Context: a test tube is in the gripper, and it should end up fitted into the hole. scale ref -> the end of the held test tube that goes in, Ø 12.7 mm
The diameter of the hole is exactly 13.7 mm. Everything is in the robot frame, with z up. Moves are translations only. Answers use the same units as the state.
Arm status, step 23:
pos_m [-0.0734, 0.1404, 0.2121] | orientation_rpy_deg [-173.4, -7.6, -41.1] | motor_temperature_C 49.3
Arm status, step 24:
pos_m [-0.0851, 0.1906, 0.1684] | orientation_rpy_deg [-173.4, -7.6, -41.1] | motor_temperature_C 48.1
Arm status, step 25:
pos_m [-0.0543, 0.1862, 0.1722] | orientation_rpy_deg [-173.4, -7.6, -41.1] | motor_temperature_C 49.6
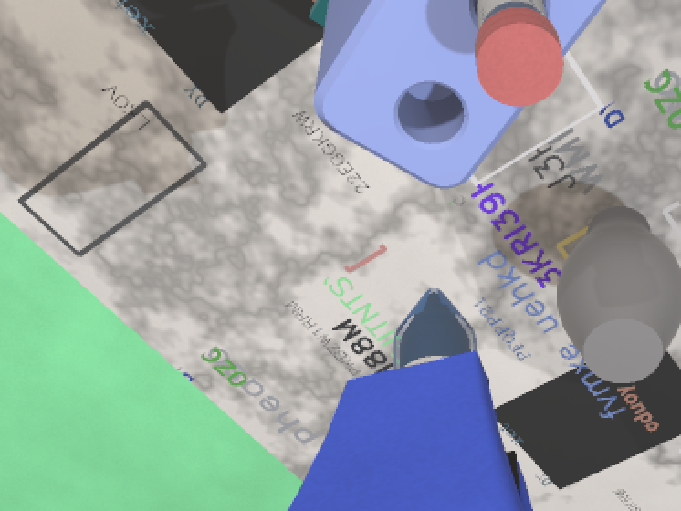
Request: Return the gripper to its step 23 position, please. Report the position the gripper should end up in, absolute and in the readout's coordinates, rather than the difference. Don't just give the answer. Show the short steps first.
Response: Now at [-0.0543, 0.1862, 0.1722]
Move by [-0.0191, -0.0458, 0.0399]
x: -0.0543 - 0.0191 = -0.0734
y: 0.1862 - 0.0458 = 0.1404
z: 0.1722 + 0.0399 = 0.2121
So: [-0.0734, 0.1404, 0.2121]
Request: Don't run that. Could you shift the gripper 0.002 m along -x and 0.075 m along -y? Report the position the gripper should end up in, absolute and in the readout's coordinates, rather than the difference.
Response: [-0.0563, 0.1112, 0.1722]
